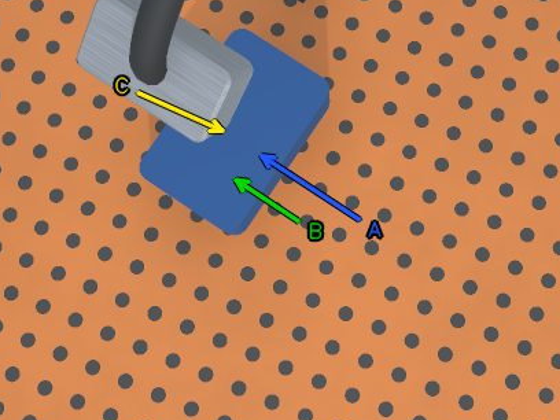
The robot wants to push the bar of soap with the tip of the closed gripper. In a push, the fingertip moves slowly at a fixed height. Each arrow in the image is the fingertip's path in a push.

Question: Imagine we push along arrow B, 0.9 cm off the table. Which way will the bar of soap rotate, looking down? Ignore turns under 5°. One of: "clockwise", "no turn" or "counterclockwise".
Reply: clockwise
